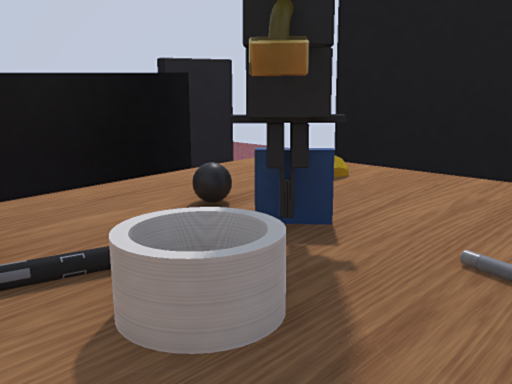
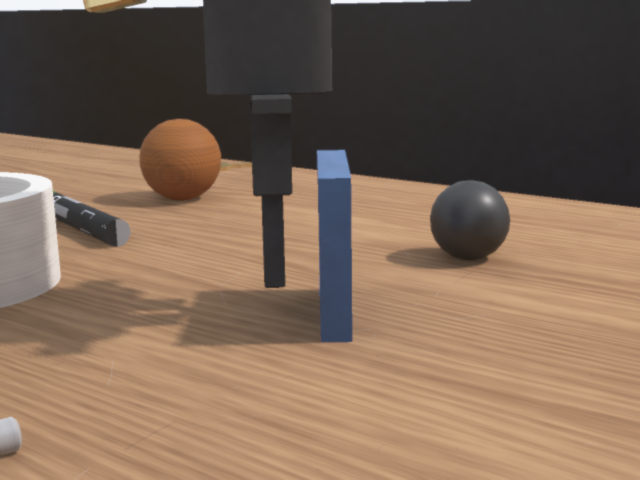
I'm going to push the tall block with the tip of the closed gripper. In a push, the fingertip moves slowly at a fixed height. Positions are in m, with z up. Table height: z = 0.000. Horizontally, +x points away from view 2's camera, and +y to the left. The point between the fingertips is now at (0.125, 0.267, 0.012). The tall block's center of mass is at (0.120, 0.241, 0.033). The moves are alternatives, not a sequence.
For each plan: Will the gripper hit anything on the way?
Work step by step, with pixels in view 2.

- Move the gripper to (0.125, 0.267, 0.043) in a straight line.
Path of the gripper's tip: (274, 284) to (272, 216)
Height above the table: 0.012 m to 0.043 m
Nothing is in the way.
Answer: No

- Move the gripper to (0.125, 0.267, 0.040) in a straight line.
Path of the gripper's tip: (274, 284) to (272, 223)
Height above the table: 0.012 m to 0.040 m
Nothing is in the way.
Answer: No
